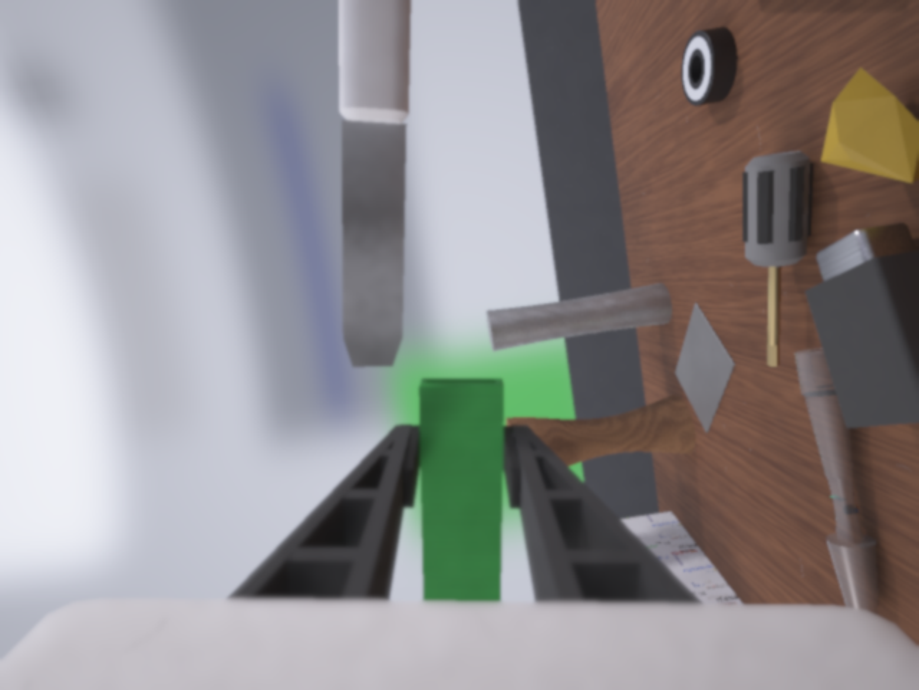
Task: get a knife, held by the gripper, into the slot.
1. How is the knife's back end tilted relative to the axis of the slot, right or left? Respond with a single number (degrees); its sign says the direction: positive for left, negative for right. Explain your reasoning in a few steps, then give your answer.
Leading end at (372, 366)
50 mm back along its center line: (374, 170)
If it were straight, that would be at (365, 170)
The difference has a component of 9.1 px right
At about 4.08 px/mm, that's 9.1 / 4.08 = 2.2 mm
Its back end leans asin(2.2 / 50) = 3° that way, so its leading end points left
Final answer: -3
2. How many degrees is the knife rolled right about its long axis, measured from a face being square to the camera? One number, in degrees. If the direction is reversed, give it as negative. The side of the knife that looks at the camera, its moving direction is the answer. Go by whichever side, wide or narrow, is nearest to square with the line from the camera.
2
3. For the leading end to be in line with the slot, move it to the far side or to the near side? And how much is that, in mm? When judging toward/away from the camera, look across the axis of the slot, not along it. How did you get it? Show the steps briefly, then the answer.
Leading end at (372, 366), slot at (461, 381)
Gap along the axis ≈ 0.4 mm
Pushed straight in, it lands at (372, 367)
Its miss has a component of 15.5 px to the far side
Scale that way ≈ 1.08 px/mm
Offset = 15.5 / 1.08 = 14.4 mm
Final answer: near side, 14.4 mm
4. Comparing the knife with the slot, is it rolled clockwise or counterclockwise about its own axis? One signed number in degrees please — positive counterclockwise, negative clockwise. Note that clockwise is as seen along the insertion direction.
11
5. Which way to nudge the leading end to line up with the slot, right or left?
right
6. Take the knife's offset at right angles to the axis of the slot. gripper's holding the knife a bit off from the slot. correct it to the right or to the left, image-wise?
to the right
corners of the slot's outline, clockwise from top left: (426, 379), (496, 379), (497, 382), (425, 383)
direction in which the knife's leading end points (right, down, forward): [-0.04, 0.97, 0.23]
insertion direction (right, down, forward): [0.01, 0.98, 0.21]
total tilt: 3°
